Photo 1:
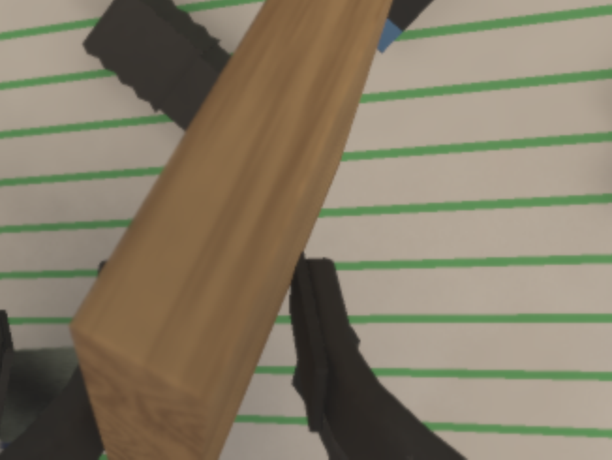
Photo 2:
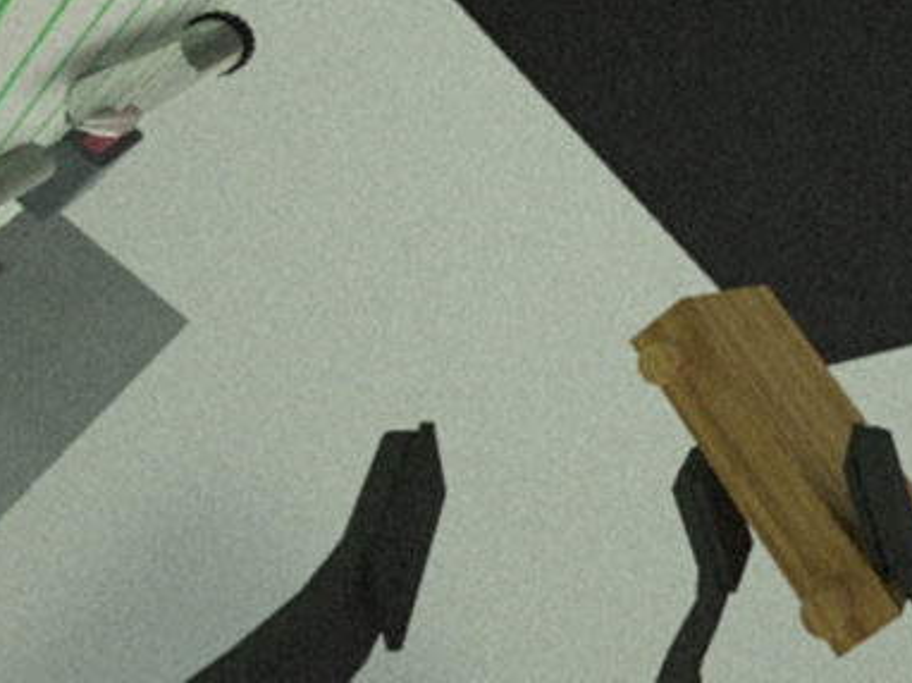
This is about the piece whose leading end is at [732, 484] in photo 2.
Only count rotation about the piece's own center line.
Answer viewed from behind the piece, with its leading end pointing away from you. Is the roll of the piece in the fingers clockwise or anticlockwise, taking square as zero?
clockwise

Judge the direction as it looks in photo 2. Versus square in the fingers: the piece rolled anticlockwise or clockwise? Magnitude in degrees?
27 deg anticlockwise

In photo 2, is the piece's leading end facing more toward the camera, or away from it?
toward

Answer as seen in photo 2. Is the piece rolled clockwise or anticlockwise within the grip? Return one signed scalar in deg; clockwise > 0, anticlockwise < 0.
-27
